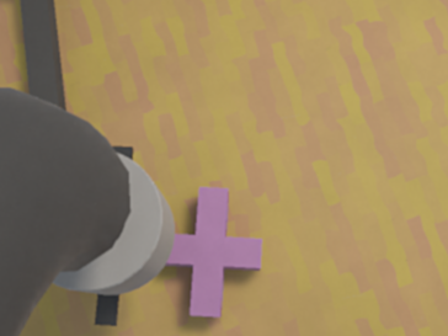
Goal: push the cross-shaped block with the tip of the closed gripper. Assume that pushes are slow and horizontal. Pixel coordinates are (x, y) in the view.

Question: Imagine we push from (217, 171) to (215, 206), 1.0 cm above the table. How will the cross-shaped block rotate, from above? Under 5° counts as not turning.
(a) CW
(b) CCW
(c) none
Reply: c
